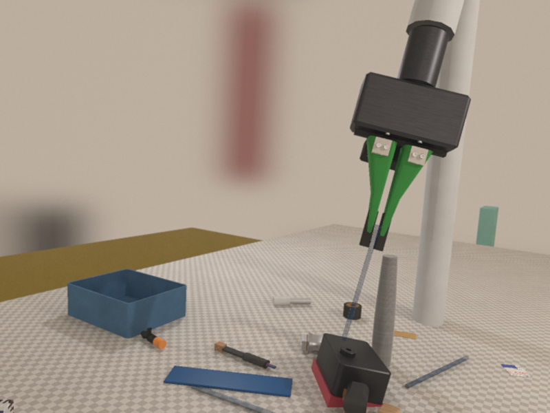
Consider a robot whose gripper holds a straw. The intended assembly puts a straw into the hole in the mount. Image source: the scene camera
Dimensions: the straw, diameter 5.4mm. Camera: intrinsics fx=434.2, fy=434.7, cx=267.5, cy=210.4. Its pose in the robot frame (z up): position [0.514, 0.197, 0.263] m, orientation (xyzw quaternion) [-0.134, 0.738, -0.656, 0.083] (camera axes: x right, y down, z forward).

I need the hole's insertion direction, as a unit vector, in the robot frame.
[0.18, 0.08, -0.98]

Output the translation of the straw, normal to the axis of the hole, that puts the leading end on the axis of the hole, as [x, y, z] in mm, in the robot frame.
[-8.2, 1.6, -1.4]

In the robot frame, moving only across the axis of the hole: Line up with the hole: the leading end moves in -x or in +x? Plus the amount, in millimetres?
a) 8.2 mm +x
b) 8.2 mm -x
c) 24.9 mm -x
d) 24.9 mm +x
b

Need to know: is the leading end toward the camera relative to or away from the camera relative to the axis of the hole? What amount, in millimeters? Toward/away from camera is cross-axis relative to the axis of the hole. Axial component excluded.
Hard to tell from this view: somewhere between 5.0 mm toward and 9.0 mm away. A closer look or another angle would help.

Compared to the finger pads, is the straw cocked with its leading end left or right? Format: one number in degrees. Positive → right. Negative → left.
1

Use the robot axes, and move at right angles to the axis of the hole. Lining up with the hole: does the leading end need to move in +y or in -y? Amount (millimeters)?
Hard to tell from this view: probably between 9.0 mm -y and 5.0 mm +y. I'd look again from closer, or from another side.

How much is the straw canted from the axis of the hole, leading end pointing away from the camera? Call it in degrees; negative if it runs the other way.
9

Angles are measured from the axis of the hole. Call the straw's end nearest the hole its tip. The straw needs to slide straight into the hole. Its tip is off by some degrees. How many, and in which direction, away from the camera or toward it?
9 degrees, away from the camera.

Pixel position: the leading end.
(343, 339)

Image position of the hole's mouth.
(348, 349)

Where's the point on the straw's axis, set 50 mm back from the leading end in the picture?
(355, 300)

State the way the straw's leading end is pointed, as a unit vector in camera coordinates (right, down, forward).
[-0.22, 0.94, 0.26]

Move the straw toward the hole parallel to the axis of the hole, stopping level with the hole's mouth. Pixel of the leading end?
(341, 346)

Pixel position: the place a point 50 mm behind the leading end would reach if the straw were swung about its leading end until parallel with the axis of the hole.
(355, 298)
